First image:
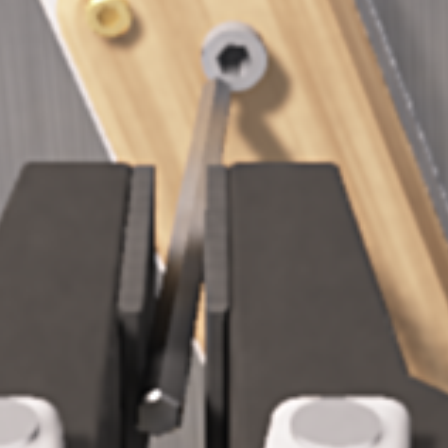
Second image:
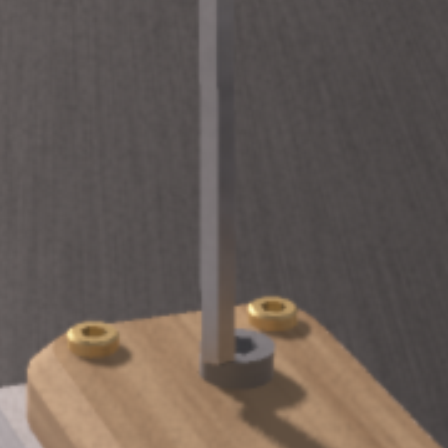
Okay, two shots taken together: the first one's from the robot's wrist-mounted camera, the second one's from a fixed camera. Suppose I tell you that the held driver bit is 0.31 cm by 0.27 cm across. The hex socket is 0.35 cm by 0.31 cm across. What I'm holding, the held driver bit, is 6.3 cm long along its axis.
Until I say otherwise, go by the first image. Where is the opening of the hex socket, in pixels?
(234, 60)
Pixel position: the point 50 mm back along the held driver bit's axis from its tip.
(175, 322)
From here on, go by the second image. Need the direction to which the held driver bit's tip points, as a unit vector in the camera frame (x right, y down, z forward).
[0.00, 0.98, 0.20]
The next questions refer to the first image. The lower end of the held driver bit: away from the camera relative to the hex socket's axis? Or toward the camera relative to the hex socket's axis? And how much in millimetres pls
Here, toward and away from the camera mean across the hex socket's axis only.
away, 3.0 mm
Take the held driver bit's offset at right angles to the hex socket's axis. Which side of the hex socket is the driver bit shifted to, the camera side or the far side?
The far side, 3.0 mm.
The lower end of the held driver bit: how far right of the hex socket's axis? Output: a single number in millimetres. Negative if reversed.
-1.5
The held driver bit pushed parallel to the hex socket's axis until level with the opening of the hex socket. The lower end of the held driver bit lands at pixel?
(217, 90)
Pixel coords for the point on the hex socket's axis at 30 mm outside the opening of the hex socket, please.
(234, 189)
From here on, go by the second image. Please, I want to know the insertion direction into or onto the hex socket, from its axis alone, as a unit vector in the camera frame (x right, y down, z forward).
[-0.05, 0.97, 0.24]
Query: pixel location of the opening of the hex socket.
(237, 344)
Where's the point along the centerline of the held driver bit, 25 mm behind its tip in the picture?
(216, 53)
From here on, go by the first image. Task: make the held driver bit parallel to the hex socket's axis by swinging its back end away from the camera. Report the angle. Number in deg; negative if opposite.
2.7
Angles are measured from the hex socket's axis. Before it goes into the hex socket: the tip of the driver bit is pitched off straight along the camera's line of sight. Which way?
Away from the lens
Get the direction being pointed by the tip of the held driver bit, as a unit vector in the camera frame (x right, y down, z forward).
[0.06, -0.25, 0.97]
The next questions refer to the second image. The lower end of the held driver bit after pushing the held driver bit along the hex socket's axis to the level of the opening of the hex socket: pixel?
(218, 361)
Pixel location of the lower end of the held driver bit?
(218, 358)
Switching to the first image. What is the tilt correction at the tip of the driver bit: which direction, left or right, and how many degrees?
Left, 2.7°
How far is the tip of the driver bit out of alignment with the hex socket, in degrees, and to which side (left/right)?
2.7 degrees, right
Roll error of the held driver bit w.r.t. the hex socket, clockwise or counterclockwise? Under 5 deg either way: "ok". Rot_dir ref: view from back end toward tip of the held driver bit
clockwise
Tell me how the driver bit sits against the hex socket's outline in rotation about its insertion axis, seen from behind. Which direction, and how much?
Clockwise, 21.6 degrees
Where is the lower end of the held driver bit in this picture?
(217, 91)
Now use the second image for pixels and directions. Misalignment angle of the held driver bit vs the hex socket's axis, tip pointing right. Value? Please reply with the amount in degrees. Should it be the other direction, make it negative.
2.7
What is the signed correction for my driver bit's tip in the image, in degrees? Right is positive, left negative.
-2.7°
